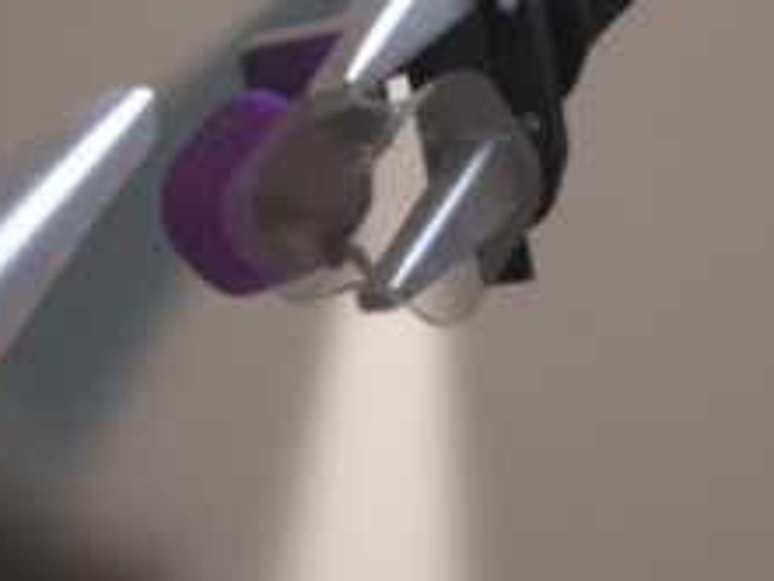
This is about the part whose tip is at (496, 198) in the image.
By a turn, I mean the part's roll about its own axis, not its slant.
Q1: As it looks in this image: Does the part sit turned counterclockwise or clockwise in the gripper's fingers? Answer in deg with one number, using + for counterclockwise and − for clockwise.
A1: 27

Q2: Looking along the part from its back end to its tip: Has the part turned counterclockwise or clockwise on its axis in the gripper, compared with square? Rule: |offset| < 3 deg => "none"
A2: clockwise

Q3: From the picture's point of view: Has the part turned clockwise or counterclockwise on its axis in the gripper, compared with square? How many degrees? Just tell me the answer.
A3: counterclockwise, 27 deg
